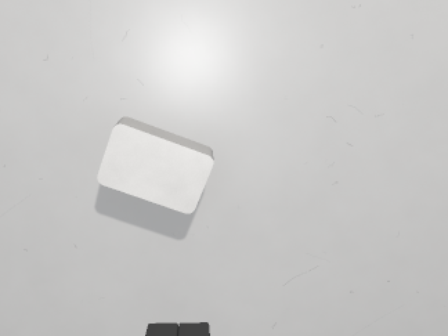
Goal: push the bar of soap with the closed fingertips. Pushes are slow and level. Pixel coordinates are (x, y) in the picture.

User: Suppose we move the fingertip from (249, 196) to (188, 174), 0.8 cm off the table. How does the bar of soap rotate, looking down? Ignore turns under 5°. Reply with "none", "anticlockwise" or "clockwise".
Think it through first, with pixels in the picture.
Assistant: In the picture, it goes mostly left.
The center of mass is at (156, 165).
The push's line passes through the center of mass.
Pushing left, through the center of mass, slides it with almost no turn.
Answer: none
